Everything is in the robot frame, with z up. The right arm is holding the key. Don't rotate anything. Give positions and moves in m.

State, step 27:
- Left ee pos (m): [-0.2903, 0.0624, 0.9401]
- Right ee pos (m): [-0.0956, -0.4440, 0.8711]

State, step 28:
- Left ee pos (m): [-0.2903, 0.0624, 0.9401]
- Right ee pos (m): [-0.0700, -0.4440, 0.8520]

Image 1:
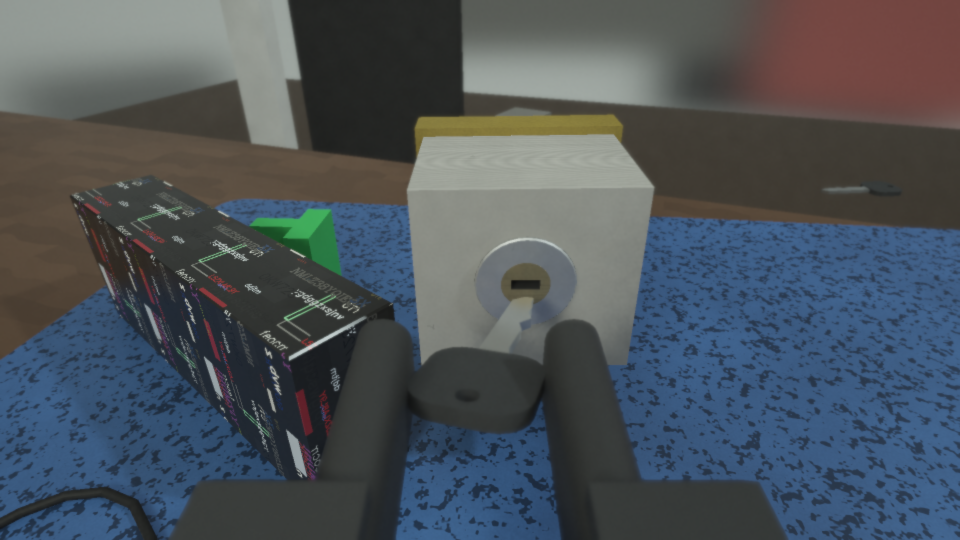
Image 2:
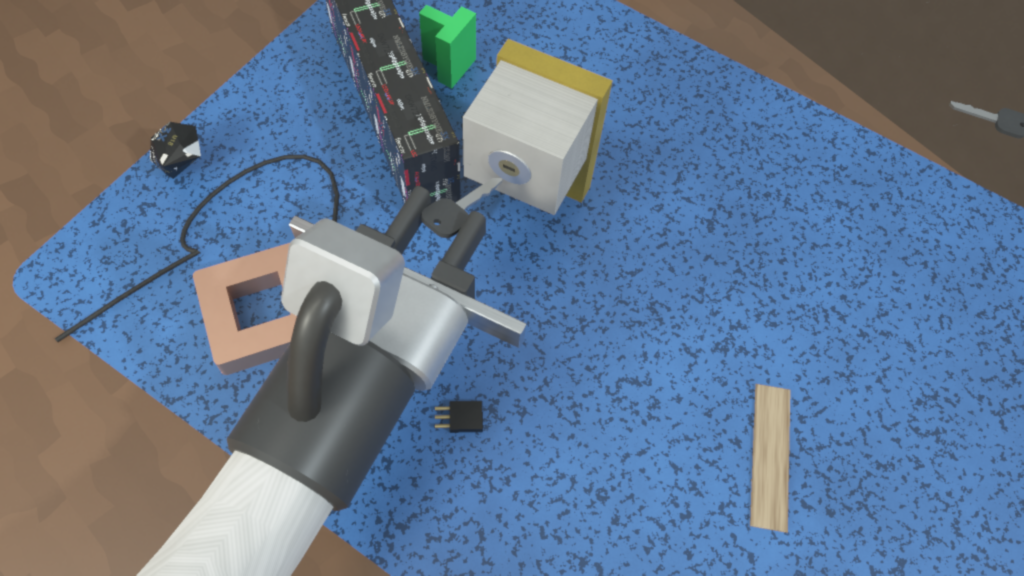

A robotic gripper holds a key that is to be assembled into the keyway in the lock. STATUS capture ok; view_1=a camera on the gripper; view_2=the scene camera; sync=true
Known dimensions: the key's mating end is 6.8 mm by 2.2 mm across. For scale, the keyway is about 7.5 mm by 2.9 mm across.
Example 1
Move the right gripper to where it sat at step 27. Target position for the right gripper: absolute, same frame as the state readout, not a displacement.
[-0.0956, -0.4440, 0.8711]

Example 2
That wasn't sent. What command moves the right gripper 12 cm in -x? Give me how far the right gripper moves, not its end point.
[-0.1200, 0.0000, 0.0000]
